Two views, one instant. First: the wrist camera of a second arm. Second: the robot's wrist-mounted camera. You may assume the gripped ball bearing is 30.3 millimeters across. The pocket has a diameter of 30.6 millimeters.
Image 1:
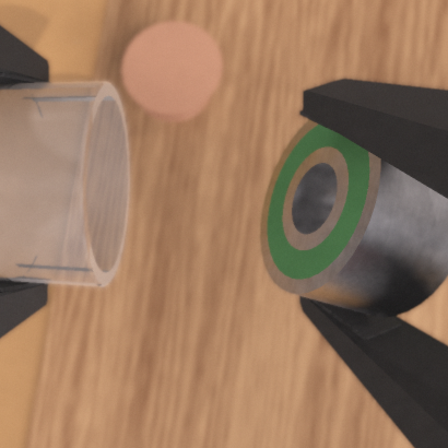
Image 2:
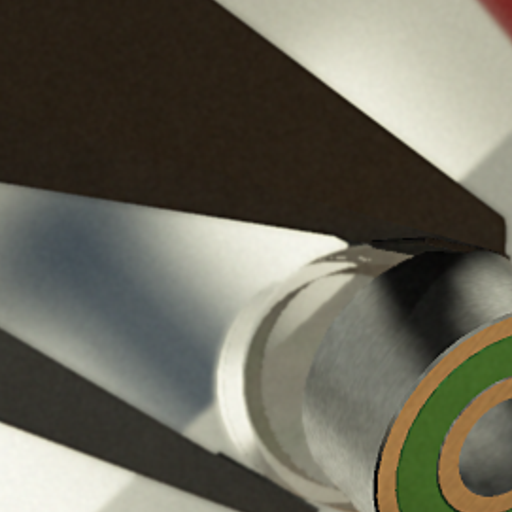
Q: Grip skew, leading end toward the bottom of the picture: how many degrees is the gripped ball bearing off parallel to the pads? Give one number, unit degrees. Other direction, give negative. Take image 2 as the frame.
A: -27

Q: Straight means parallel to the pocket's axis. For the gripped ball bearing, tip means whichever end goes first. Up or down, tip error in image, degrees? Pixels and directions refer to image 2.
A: Up 28°

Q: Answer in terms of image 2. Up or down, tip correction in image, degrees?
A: Down 28°

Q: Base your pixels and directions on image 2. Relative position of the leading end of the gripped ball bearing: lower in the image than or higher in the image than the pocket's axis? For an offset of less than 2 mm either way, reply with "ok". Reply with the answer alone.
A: ok

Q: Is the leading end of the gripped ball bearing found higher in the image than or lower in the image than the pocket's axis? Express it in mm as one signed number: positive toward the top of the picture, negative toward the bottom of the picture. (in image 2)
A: -0.2

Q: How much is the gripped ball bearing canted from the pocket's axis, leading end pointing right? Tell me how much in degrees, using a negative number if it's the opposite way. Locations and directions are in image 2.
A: -17

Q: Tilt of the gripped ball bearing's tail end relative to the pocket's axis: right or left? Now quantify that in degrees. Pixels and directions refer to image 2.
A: 17° right
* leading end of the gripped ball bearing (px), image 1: (313, 198)
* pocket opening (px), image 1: (109, 184)
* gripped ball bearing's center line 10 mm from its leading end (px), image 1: (369, 215)
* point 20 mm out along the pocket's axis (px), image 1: (229, 186)
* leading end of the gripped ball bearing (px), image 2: (428, 377)
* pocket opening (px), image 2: (376, 380)
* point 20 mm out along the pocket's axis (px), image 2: (419, 377)
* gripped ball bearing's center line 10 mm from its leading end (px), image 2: (479, 422)
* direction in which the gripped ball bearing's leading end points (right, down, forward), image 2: [-0.51, -0.47, 0.72]
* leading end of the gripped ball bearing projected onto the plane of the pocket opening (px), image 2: (356, 381)
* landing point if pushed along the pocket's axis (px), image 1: (106, 193)
